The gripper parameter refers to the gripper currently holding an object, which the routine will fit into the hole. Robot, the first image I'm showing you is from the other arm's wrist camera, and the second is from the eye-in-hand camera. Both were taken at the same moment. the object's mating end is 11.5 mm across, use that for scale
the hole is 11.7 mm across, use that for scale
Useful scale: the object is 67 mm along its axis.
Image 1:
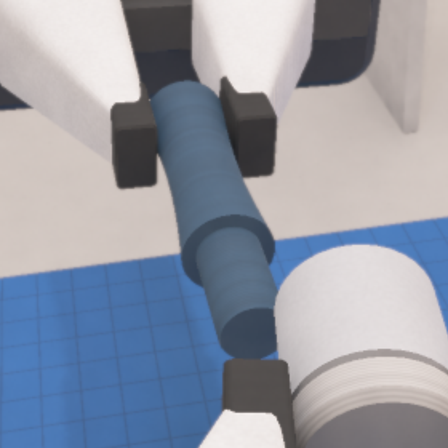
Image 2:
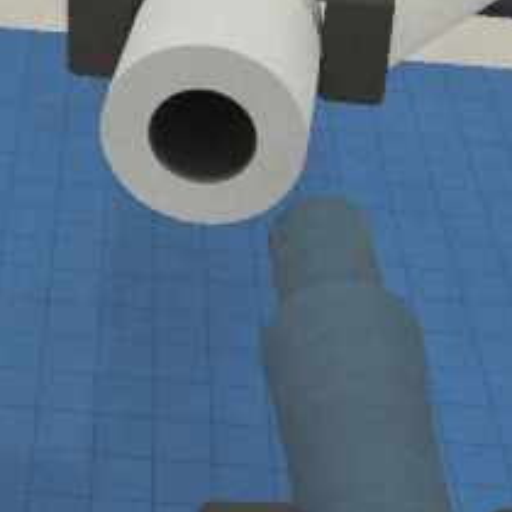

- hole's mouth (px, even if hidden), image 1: (354, 308)
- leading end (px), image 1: (254, 334)
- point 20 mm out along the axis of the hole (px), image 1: (338, 228)
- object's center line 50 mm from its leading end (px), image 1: (197, 159)
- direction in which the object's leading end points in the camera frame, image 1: [0.17, 0.52, -0.84]
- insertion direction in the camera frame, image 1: [0.00, 0.51, -0.86]
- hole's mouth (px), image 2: (202, 137)
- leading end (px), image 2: (318, 235)
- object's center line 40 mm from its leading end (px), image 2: (366, 482)
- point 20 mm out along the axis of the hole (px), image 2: (176, 235)
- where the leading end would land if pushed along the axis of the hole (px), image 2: (321, 215)
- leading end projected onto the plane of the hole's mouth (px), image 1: (256, 352)

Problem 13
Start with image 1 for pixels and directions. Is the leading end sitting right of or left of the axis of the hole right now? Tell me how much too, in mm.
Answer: left, 15.4 mm

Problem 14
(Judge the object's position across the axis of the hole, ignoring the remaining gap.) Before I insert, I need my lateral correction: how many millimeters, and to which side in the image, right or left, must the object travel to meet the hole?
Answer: 15.4 mm, right

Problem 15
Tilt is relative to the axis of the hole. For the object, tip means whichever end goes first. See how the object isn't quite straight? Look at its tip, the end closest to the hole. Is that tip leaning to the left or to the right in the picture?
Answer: Right

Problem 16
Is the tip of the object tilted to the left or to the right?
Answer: The tip is tilted to the right.

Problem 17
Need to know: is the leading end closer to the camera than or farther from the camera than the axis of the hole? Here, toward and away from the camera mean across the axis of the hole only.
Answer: farther

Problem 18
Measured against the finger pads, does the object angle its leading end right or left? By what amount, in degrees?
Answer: 0°

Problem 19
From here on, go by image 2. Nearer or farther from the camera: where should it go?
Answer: nearer

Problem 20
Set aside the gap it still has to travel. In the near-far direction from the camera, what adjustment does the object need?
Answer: Move it nearer the camera.
